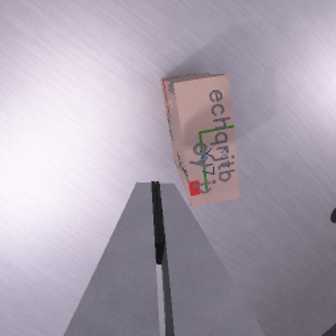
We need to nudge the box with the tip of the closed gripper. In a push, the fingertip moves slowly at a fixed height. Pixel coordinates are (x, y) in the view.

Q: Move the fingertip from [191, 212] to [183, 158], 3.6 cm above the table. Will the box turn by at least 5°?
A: Yes
